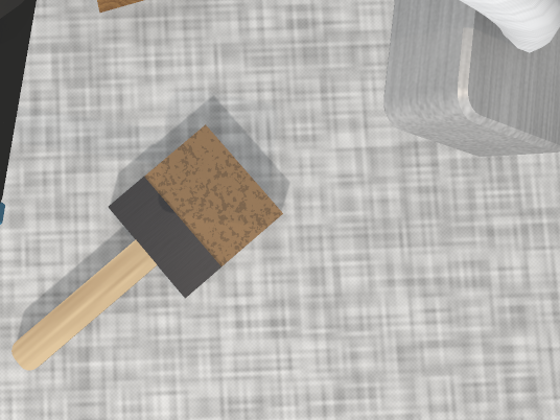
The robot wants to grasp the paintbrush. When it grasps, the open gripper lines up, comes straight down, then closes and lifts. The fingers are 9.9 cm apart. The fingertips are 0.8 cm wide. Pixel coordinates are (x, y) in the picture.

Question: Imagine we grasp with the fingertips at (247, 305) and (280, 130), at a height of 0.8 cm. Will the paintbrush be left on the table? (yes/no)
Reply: yes
